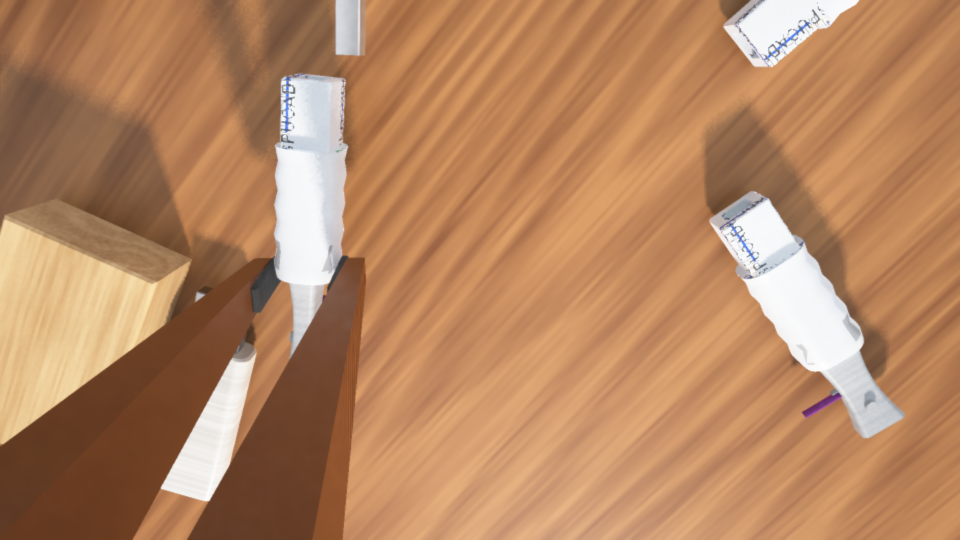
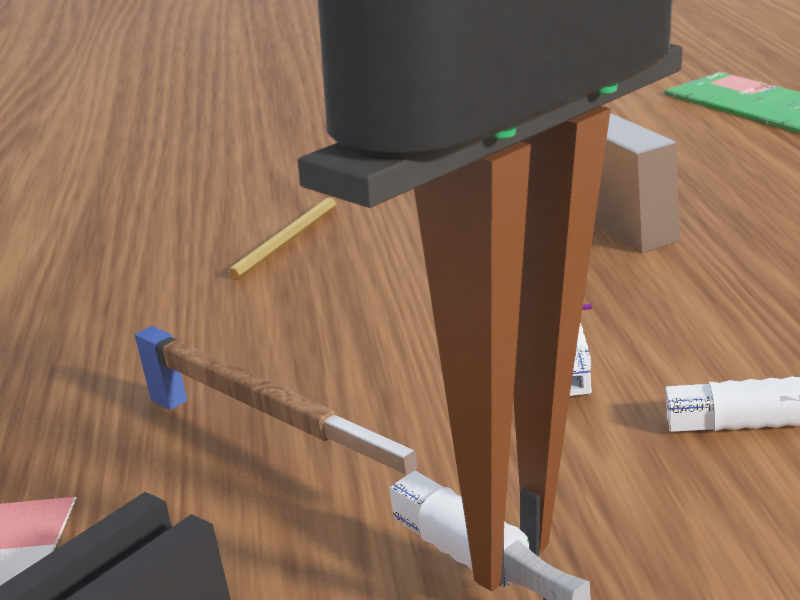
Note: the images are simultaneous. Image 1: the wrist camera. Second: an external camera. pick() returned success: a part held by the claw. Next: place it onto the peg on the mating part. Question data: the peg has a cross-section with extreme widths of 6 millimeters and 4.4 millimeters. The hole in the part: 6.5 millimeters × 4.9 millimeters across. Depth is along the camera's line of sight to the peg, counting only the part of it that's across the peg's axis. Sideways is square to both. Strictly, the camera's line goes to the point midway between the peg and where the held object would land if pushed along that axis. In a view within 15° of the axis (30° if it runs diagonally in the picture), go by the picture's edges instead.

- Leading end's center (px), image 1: [314, 77]
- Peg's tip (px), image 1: [350, 55]
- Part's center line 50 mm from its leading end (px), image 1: [307, 319]
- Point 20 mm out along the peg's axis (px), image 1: [350, 165]
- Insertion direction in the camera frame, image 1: [0.05, -0.96, -0.28]
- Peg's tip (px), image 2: [410, 462]
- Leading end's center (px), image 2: [404, 494]
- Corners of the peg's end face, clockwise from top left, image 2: [403, 457], [415, 449], [417, 468], [406, 476]
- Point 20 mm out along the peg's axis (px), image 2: [465, 488]
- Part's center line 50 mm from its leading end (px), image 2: [545, 580]
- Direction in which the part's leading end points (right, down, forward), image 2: [-0.66, -0.30, 0.68]
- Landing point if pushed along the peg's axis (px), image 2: [392, 488]
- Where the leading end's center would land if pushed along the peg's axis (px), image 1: [314, 53]

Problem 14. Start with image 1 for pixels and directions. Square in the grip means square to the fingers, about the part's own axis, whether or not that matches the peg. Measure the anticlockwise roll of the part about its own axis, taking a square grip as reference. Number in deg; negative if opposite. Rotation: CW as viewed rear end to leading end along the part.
5

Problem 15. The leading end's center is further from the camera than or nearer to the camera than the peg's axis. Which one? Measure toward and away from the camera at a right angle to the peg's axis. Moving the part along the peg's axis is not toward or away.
Further

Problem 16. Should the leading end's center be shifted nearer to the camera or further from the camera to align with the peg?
Nearer

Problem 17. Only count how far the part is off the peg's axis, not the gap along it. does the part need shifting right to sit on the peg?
yes

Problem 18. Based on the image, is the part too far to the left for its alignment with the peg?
Yes

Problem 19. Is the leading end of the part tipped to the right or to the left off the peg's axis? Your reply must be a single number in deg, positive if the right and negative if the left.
2

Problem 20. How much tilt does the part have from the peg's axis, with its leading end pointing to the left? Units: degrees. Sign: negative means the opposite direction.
-2

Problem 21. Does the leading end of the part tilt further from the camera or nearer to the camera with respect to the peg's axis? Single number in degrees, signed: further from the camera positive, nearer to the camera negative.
-3

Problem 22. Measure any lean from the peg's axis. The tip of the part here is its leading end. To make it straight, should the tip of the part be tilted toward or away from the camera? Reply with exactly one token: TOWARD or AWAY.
AWAY

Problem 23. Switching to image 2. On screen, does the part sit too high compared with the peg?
No

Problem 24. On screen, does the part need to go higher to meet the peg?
Yes
